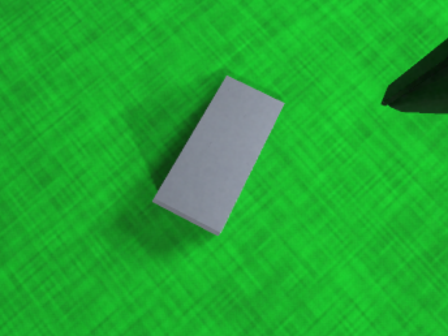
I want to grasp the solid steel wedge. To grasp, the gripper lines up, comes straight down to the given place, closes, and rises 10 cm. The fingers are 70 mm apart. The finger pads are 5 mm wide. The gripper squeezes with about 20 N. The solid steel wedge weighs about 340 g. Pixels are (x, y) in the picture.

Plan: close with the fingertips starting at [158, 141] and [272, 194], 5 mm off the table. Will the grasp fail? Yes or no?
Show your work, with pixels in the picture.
Way in: clear.
The fingers overlap it by 13 mm from their tips.
Width at the pads: 36 mm
Once gripped, the pads press on it head-on.
Weight: about 340 g
Center of mass: [214, 167], 1 mm horizontally from the middle of where it's gripped
The pads can hold that.
Answer: No
